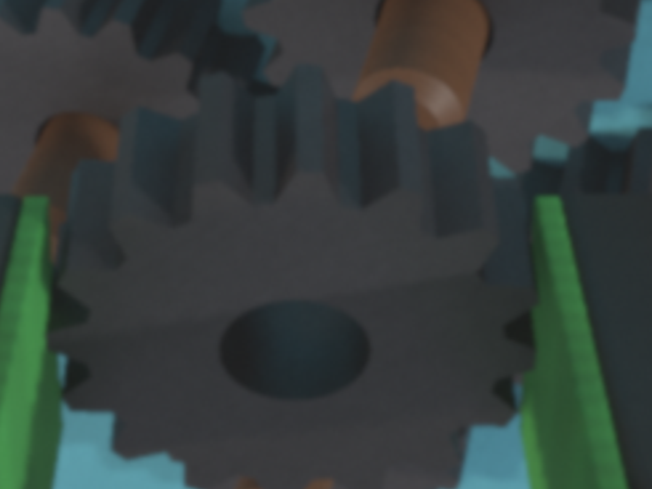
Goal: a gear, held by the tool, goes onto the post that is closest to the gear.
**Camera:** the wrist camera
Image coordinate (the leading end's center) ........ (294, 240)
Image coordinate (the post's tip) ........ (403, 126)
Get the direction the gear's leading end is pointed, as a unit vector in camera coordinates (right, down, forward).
[0.00, -0.60, 0.80]

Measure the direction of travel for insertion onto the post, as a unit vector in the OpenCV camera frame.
[0.24, -0.54, 0.81]

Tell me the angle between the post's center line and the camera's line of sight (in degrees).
41°

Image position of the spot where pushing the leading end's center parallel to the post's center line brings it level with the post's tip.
(342, 103)

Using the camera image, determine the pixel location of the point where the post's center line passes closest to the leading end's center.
(360, 266)

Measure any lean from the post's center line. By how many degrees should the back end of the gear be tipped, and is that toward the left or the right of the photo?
14°, toward the left.

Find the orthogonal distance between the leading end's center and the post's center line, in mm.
5 mm
